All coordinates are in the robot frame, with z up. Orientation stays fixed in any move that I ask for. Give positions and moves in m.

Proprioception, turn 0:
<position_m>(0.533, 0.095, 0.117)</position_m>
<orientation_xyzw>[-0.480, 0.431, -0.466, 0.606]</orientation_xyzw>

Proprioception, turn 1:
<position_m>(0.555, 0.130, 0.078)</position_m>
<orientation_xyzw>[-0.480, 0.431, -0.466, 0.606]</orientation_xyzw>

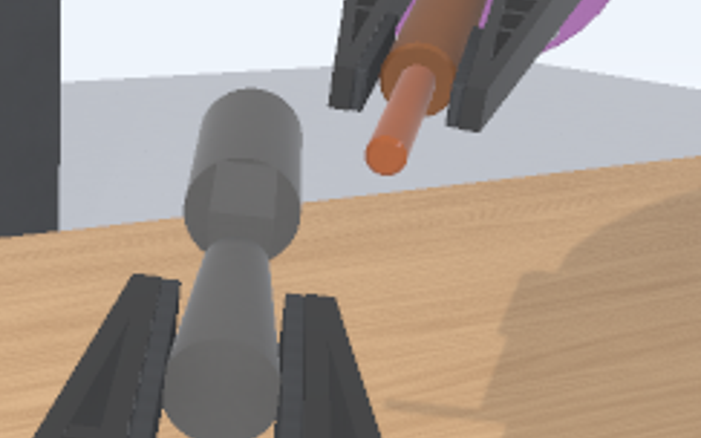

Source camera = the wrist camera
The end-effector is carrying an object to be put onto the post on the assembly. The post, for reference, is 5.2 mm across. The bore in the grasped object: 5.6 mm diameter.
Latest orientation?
[-0.480, 0.431, -0.466, 0.606]

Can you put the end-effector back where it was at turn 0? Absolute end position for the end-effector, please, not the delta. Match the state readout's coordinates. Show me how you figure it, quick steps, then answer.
Now at (0.555, 0.130, 0.078)
Move by (-0.022, -0.035, 0.039)
x: 0.555 - 0.022 = 0.533
y: 0.130 - 0.035 = 0.095
z: 0.078 + 0.039 = 0.117
Final answer: (0.533, 0.095, 0.117)
